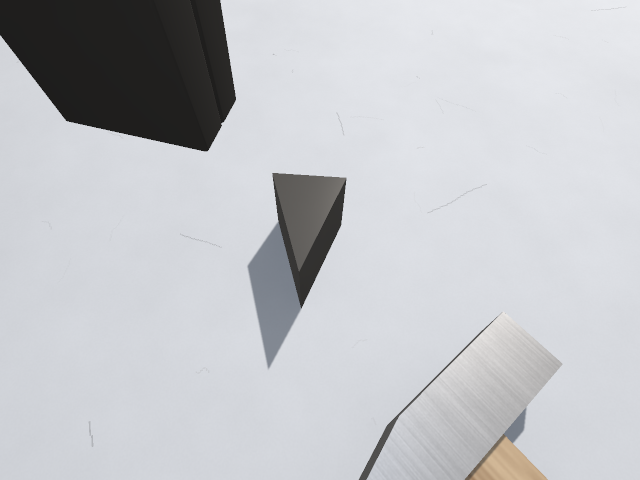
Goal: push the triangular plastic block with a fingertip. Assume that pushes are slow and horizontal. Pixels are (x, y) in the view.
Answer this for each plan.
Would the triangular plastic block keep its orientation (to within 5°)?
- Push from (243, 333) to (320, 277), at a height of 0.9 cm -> No.
